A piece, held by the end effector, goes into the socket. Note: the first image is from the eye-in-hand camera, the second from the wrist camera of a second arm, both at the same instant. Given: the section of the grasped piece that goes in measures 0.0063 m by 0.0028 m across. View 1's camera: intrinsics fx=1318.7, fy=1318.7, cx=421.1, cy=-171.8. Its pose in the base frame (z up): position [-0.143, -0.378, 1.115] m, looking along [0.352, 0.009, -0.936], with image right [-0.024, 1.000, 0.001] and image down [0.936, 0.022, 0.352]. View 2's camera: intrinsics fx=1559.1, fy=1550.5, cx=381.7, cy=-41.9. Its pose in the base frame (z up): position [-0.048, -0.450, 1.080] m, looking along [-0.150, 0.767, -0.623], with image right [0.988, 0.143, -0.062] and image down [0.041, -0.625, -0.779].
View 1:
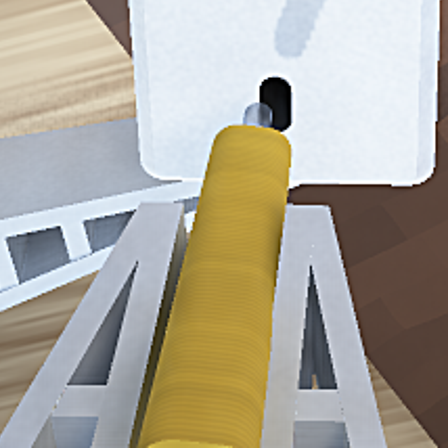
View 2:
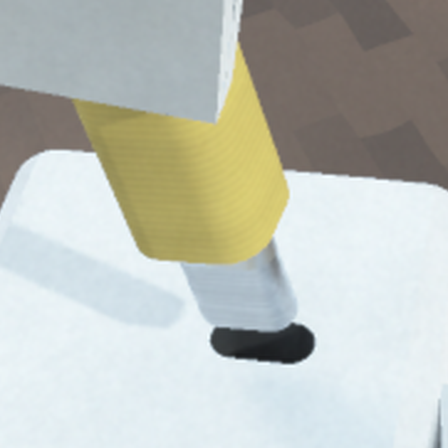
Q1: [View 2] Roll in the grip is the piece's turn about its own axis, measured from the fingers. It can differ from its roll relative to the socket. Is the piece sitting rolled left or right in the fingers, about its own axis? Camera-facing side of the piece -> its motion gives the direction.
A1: left
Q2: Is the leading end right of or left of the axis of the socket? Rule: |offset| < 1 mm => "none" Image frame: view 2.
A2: none
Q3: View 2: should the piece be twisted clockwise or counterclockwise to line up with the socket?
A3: counterclockwise
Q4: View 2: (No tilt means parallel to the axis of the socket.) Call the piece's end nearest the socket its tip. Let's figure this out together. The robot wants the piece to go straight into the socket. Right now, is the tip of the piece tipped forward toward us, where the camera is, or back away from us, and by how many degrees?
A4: Forward toward us, 6 degrees.
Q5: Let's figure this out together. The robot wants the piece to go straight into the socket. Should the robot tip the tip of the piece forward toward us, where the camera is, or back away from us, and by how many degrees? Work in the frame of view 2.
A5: Back away from us, 6 degrees.
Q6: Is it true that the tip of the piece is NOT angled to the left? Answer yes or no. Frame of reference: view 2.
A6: yes
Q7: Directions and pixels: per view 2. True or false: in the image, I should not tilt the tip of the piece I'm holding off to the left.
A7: False
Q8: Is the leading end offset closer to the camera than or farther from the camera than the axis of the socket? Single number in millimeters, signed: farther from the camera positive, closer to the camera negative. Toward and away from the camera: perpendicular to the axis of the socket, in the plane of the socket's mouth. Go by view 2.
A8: -1.4
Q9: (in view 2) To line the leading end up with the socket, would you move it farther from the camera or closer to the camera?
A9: farther
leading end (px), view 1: [255, 131]
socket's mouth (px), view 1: [275, 104]
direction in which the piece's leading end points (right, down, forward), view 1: [-0.05, -0.19, 0.98]
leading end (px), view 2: [250, 312]
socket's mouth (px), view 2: [262, 340]
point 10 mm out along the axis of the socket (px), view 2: [251, 235]
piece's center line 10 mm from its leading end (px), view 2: [204, 194]
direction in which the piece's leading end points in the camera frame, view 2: [0.22, 0.80, 0.56]
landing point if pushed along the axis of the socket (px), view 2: [256, 359]
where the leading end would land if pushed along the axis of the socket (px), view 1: [261, 103]
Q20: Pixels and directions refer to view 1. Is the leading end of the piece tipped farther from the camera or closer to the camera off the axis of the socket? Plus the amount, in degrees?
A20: 12 degrees farther
